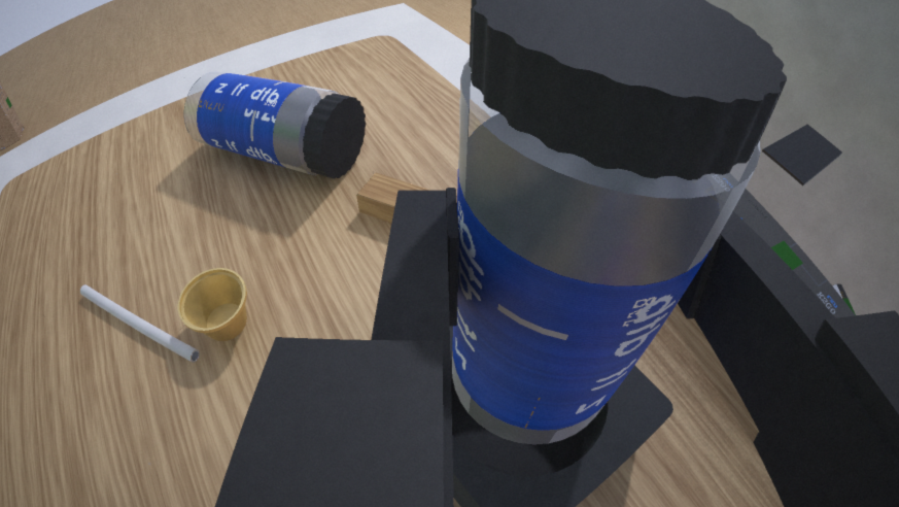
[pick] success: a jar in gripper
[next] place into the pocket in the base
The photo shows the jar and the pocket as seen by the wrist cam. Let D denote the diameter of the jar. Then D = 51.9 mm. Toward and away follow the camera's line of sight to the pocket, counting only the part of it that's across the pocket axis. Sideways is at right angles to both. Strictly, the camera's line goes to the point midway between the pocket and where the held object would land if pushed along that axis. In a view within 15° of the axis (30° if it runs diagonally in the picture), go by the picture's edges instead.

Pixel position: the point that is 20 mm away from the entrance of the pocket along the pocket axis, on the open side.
(536, 368)
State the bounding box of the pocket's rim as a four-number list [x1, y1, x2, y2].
[441, 321, 607, 476]
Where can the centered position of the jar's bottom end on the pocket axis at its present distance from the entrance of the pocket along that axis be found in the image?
(532, 379)
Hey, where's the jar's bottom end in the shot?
(531, 370)
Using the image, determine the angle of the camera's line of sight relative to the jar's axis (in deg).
27°
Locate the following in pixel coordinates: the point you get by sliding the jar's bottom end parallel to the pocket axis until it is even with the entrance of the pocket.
(525, 385)
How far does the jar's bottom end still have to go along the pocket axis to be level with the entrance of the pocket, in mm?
12 mm
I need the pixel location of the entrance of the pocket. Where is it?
(526, 393)
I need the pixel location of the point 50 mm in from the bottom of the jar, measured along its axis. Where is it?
(563, 278)
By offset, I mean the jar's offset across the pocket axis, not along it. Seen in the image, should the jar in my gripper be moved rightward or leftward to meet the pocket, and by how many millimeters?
Rightward, 1 mm
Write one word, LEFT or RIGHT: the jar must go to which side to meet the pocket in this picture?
RIGHT
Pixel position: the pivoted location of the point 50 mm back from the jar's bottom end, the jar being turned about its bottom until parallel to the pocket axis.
(564, 279)
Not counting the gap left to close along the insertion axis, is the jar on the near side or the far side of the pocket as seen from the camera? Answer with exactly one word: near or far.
far
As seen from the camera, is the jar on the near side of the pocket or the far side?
far
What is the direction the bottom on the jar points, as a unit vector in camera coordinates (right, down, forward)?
[0.01, 0.65, 0.76]
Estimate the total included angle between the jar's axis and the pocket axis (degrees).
0°
